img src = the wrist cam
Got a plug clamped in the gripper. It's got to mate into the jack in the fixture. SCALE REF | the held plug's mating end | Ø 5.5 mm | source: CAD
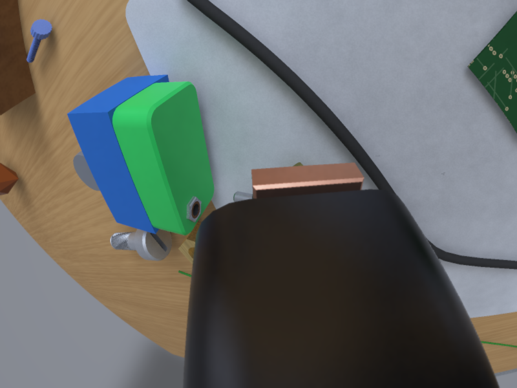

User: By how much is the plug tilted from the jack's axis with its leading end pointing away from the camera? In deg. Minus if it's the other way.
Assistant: 2

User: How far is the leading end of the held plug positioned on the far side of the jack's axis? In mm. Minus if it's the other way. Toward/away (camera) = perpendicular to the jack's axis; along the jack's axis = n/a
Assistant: -3

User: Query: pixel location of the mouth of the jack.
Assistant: (195, 209)

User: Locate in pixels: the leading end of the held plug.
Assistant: (234, 196)

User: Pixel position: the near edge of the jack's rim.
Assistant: (192, 209)

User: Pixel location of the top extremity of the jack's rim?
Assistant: (196, 203)

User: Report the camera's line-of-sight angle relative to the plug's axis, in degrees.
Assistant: 68 deg

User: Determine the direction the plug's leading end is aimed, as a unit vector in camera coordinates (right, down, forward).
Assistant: [-0.94, -0.17, 0.29]

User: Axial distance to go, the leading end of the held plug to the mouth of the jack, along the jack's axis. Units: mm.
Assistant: 20 mm

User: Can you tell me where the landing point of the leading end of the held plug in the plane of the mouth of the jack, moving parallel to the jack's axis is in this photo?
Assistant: (196, 190)
